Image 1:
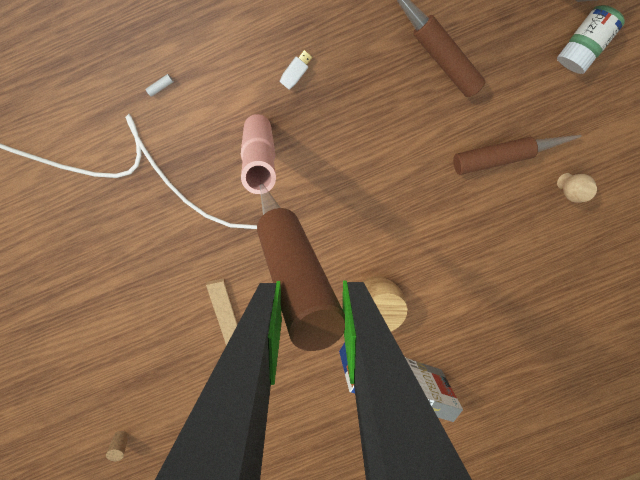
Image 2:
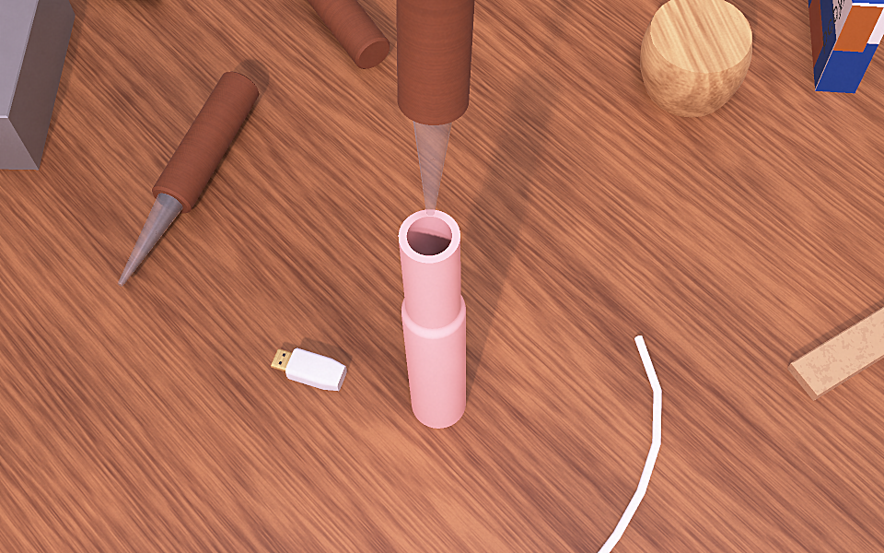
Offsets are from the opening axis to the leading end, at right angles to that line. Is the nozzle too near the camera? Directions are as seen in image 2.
No
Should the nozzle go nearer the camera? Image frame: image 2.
Yes
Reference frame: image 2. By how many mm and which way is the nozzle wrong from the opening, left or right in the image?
1 mm right
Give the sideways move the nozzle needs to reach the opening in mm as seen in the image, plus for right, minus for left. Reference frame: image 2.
-1 mm
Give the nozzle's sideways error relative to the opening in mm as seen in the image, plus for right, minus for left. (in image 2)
+1 mm
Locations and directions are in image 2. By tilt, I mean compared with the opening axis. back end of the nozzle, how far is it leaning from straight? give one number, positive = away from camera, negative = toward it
+10°
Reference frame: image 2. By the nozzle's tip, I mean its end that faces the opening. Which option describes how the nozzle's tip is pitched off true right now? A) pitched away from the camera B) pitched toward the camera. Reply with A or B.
B
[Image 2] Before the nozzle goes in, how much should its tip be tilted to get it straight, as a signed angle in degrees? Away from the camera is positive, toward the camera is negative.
+10°
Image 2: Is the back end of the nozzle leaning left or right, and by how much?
Right, 3°
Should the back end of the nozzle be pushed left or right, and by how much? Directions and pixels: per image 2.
Left, 3°
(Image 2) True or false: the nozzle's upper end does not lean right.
false
